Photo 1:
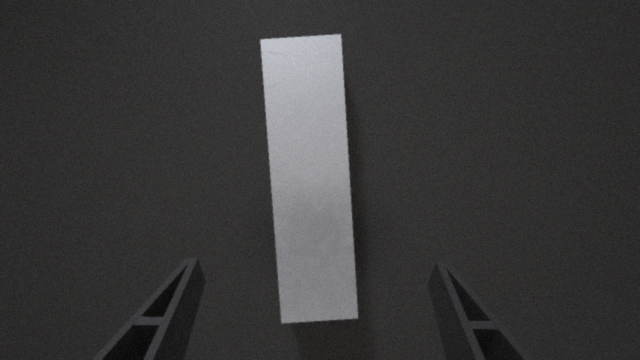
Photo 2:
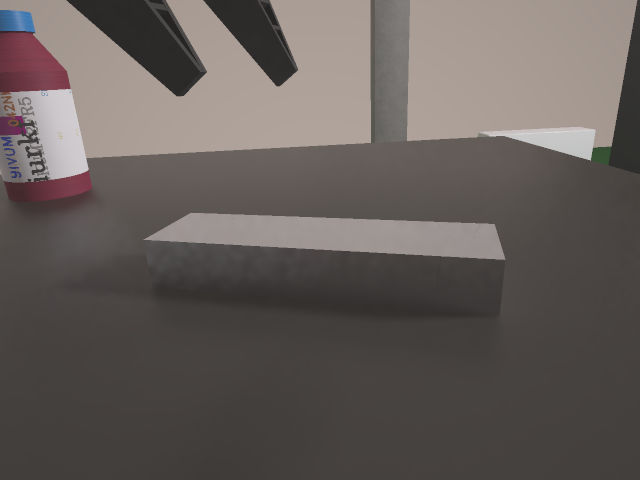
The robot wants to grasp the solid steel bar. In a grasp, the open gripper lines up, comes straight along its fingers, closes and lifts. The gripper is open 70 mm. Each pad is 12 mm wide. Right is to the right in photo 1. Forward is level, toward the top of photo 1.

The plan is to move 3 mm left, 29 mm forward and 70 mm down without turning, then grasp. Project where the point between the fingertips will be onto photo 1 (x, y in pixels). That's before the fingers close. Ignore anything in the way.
[311, 170]

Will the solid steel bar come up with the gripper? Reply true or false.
true

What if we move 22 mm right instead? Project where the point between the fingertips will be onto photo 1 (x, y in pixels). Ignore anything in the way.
[388, 271]

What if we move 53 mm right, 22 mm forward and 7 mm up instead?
[508, 204]
